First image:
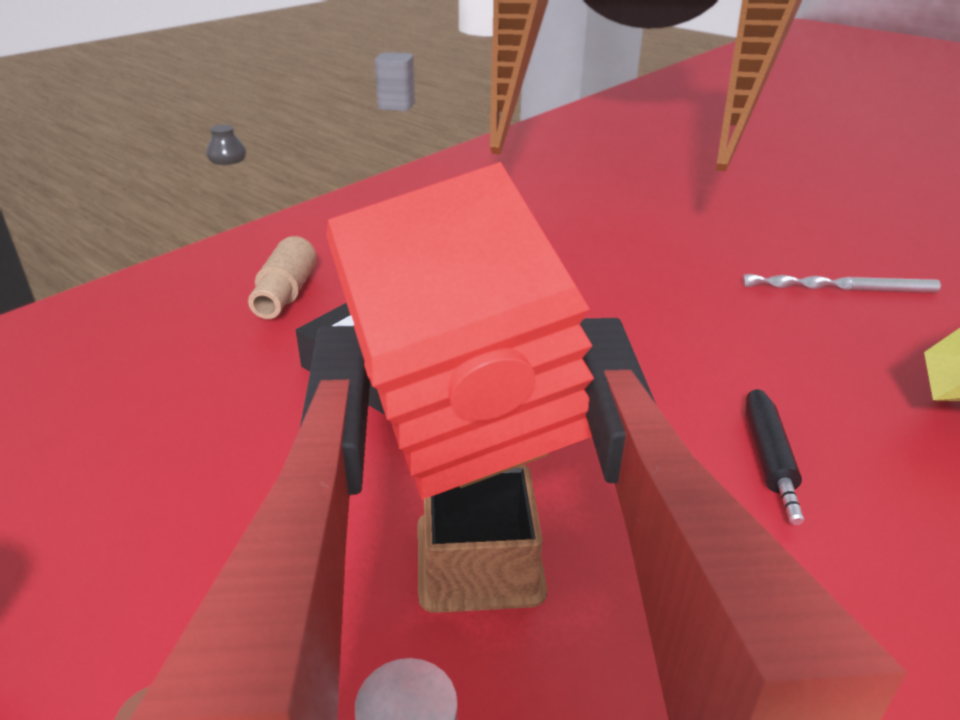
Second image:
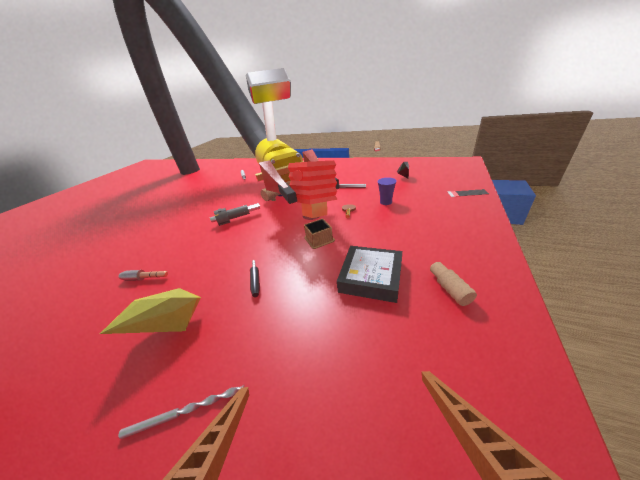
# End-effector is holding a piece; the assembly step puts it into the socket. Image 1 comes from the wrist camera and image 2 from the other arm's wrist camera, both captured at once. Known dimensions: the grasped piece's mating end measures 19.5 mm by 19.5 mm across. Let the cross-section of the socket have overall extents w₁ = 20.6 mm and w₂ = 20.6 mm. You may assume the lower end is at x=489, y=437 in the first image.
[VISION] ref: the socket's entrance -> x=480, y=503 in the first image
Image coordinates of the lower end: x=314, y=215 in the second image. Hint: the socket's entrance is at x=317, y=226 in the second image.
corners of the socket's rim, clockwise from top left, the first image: x=433, y=473, x=520, y=470, x=532, y=536, x=435, y=541
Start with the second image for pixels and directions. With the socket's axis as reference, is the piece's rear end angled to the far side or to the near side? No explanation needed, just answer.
far side
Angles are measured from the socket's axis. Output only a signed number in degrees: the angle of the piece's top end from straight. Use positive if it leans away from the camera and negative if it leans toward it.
18
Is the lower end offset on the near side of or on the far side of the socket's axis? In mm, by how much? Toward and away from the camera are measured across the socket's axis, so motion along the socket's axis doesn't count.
near side, 4.1 mm
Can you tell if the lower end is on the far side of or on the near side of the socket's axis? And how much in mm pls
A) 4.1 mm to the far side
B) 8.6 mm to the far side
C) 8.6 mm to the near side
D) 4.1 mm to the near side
D
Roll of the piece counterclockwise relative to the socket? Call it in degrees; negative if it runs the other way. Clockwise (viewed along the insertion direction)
13
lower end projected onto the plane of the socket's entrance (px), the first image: x=488, y=492
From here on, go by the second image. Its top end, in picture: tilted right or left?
right
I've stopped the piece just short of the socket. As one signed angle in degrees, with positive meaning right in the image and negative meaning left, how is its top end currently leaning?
5°
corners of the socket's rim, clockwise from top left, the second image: x=305, y=224, x=321, y=219, x=329, y=227, x=312, y=233
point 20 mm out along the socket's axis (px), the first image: x=481, y=435
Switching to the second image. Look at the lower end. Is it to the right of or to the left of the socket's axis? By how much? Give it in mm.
left, 0.9 mm
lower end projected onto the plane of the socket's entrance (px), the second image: x=316, y=228
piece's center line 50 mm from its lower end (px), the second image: x=311, y=166
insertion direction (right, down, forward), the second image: [0.12, 0.81, 0.58]
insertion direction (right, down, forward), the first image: [-0.01, 0.82, 0.58]
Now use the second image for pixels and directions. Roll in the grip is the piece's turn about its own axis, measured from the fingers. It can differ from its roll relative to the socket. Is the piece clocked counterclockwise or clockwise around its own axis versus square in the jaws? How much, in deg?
counterclockwise, 15°
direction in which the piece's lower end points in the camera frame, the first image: [0.15, 0.62, 0.77]
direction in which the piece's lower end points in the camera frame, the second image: [0.06, 0.95, 0.31]
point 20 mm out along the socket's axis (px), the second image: x=315, y=210
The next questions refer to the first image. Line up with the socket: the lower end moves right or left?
left
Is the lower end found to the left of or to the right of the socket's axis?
right
